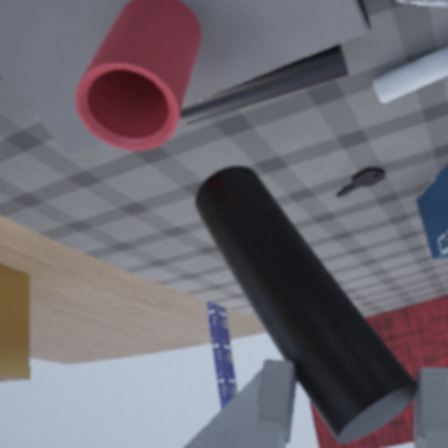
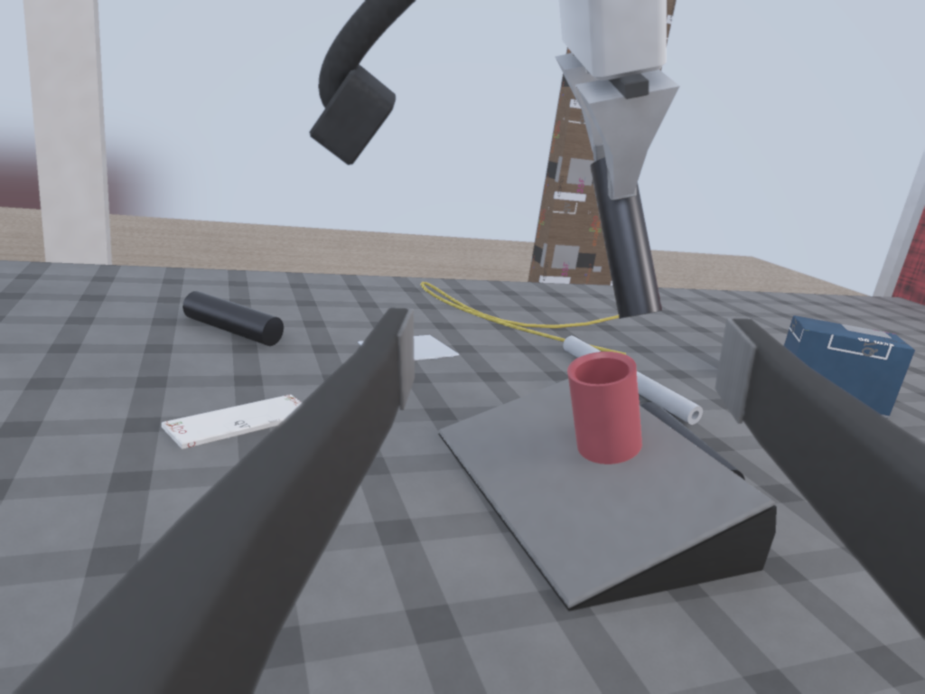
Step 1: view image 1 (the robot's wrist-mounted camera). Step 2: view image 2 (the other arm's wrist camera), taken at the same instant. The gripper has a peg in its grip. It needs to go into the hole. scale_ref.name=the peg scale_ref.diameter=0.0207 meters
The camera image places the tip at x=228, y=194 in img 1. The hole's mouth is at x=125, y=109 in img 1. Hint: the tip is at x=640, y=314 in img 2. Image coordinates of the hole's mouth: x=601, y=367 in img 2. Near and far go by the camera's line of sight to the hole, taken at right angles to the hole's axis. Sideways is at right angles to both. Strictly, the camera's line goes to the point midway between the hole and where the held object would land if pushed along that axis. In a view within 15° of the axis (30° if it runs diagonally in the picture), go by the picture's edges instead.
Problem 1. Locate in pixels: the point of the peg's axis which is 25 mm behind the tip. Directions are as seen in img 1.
x=266, y=254
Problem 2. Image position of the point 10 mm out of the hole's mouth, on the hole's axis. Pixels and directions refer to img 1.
x=116, y=132
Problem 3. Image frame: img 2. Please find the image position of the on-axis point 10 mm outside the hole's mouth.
x=599, y=348
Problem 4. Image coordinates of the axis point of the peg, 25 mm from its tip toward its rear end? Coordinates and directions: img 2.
x=630, y=263
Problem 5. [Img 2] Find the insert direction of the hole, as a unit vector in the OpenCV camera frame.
[0.18, 0.87, 0.45]
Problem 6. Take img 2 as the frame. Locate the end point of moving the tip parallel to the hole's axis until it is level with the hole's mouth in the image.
x=641, y=332
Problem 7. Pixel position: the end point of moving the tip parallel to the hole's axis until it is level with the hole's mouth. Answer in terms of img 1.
x=231, y=170
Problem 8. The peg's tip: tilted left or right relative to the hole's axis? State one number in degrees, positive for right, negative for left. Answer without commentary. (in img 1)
-25
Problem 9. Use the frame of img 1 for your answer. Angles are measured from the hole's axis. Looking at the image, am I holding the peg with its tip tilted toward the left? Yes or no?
Yes
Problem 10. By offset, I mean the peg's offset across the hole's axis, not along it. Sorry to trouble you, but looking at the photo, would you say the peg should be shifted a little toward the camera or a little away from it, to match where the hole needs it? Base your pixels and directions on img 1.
toward
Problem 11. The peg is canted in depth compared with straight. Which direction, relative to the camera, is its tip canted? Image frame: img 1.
Away from the camera
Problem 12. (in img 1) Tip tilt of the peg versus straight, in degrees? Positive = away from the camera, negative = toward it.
+12°
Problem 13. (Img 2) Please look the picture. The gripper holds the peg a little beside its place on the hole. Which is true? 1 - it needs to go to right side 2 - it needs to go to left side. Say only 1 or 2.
2
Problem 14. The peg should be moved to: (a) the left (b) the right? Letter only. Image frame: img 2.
a
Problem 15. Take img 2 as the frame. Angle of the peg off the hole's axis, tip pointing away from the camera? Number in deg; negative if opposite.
-27
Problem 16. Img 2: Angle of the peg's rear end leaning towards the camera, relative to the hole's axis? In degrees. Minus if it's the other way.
-27
